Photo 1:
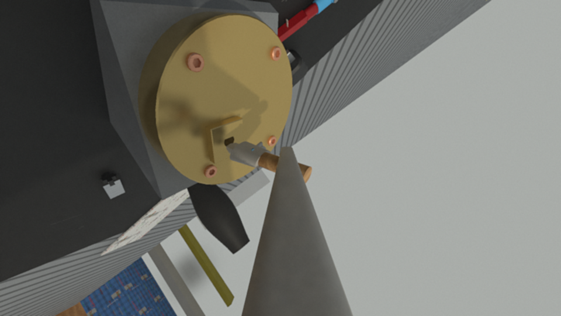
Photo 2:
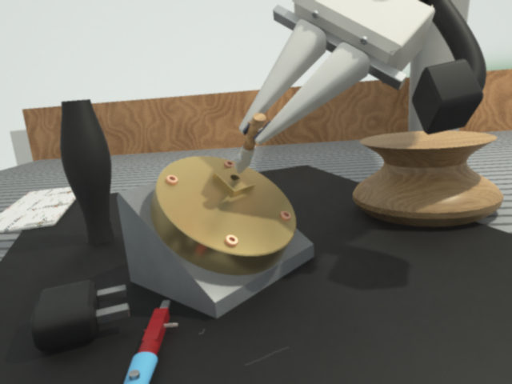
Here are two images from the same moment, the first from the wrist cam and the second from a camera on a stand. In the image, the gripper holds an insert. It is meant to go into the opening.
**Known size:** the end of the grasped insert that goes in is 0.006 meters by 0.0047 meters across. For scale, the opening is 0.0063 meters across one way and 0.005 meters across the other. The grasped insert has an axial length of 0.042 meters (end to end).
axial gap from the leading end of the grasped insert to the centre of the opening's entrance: 3.3 mm
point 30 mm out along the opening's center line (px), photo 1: (274, 165)
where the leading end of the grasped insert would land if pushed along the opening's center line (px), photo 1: (224, 144)
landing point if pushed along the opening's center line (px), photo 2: (237, 176)
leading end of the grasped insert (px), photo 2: (239, 172)
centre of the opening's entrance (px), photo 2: (235, 177)

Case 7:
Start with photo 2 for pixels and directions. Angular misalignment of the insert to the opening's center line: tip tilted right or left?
right
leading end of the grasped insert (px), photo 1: (228, 146)
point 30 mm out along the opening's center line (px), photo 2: (252, 137)
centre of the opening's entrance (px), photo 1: (229, 141)
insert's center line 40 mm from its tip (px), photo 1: (302, 173)

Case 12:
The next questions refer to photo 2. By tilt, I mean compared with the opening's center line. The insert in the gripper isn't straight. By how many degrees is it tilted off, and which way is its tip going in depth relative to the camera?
8°, tip away from the camera

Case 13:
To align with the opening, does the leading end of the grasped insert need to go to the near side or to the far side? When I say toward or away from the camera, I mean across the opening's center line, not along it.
near side

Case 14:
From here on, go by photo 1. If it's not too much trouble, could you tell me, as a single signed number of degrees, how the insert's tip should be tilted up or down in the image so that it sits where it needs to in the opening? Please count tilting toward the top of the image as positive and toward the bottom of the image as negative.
+8°

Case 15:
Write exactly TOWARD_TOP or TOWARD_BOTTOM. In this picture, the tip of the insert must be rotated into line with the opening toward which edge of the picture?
TOWARD_TOP
